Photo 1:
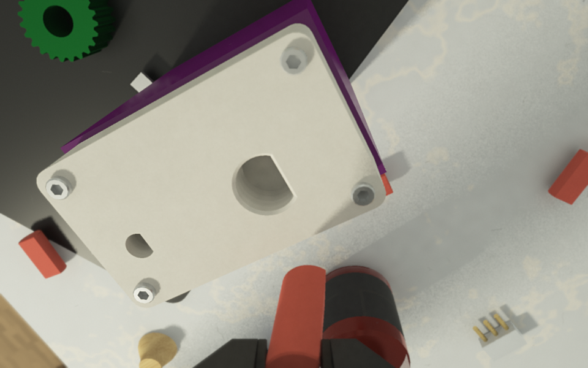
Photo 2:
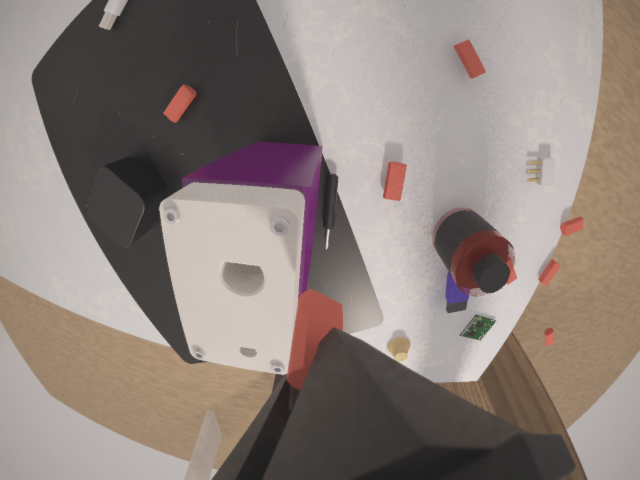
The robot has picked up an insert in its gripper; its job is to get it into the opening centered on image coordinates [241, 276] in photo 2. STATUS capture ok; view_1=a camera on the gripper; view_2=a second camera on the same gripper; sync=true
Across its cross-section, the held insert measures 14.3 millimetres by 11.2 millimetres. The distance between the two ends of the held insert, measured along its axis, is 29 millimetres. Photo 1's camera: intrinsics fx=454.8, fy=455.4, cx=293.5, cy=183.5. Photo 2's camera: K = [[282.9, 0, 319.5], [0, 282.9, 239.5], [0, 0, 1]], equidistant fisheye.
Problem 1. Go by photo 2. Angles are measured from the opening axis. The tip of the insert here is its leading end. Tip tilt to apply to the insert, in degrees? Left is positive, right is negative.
-2°
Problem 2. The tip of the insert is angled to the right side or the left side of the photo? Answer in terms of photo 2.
It is angled to the left side.
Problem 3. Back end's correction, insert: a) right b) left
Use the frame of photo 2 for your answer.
b
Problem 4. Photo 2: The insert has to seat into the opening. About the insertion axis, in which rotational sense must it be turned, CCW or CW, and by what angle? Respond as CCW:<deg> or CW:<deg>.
CCW:28
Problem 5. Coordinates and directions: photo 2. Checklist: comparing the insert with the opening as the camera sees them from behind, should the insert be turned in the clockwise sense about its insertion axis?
No
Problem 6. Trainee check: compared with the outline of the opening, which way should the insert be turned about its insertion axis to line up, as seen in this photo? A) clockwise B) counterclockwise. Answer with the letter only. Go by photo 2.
B
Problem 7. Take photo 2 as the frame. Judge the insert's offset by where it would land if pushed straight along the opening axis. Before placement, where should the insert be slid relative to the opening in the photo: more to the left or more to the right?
It should be slid more to the left.
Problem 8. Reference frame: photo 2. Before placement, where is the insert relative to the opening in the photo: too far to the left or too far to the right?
It's too far to the right.
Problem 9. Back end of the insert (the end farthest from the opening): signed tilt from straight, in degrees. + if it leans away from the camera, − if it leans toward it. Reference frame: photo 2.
6°
